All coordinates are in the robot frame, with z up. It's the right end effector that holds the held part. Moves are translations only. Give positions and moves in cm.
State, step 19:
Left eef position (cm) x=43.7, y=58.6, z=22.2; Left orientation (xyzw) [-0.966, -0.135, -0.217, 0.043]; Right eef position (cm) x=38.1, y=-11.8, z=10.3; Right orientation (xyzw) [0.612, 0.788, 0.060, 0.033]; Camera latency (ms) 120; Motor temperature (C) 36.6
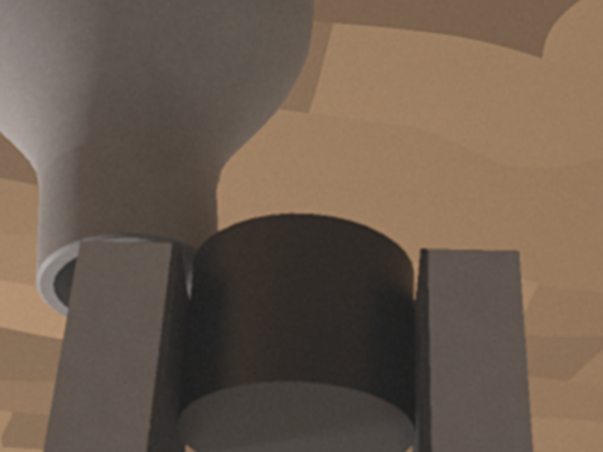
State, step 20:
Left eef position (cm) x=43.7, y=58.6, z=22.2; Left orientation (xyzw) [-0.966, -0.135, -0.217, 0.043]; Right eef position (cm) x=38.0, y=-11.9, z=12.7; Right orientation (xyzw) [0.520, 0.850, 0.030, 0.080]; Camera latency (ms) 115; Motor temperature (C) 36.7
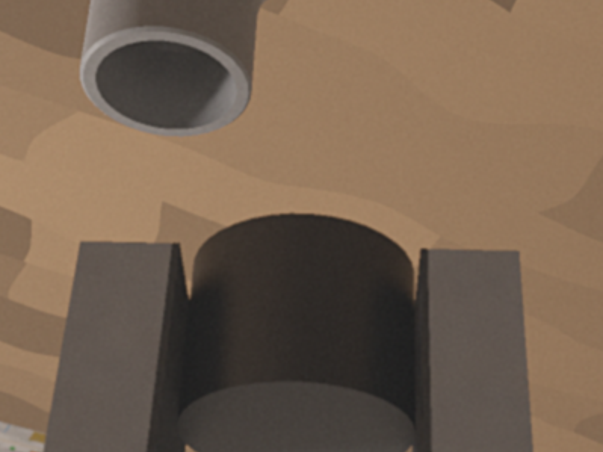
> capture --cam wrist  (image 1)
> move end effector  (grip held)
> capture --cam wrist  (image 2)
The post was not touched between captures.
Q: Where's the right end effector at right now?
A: x=38.0, y=-11.9, z=12.7
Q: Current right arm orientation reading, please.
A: [0.520, 0.850, 0.030, 0.080]
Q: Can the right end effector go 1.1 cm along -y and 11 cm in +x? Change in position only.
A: x=11.0, y=-1.1, z=0.0
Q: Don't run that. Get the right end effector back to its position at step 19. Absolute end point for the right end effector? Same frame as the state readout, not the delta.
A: x=38.1, y=-11.8, z=10.3
